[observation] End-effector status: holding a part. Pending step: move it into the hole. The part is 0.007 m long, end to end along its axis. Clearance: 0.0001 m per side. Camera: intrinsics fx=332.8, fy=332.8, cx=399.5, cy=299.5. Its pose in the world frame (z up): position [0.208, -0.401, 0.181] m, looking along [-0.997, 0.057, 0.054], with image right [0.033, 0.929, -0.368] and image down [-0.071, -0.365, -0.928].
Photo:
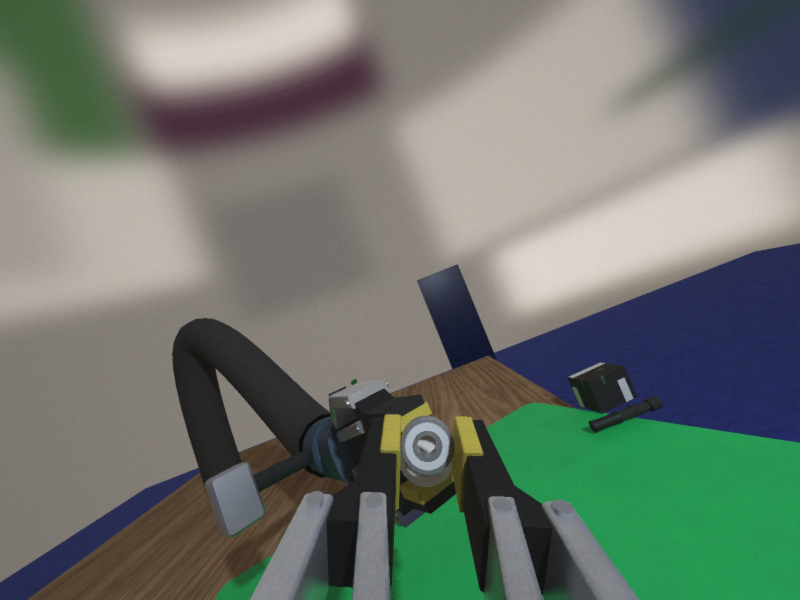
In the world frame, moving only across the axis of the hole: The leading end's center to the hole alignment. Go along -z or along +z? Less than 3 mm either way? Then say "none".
-z
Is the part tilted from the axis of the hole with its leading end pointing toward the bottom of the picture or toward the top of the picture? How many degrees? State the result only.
0 deg
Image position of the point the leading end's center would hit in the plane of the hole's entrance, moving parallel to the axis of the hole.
[424, 435]
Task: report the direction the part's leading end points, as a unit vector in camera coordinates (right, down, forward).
[0.01, 0.19, 0.98]
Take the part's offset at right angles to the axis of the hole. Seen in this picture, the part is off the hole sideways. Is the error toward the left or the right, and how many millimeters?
Toward the left, 0.7 mm
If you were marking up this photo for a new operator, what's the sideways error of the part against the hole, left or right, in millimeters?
Left, 0.7 mm
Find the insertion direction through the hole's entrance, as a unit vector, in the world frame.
[-0.99, 0.00, -0.13]
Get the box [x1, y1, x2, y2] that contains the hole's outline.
[402, 431, 450, 481]
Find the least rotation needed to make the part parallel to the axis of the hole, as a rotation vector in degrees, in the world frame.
[0, 0, 0]
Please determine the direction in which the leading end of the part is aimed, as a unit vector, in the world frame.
[-0.99, 0.00, -0.13]
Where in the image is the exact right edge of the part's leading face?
[451, 442]
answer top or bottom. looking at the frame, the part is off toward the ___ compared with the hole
top
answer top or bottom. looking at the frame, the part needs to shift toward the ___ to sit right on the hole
bottom
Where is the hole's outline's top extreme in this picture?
[425, 431]
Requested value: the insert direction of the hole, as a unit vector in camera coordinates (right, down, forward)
[0.01, 0.19, 0.98]
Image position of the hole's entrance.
[426, 456]
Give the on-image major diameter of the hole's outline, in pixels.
51 px
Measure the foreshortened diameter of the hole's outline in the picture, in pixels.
47 px
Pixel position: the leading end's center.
[426, 442]
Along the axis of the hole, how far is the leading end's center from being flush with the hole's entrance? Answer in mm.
Unclear from nearly end-on: probably 9 to 26 mm. A look from the side would settle it.
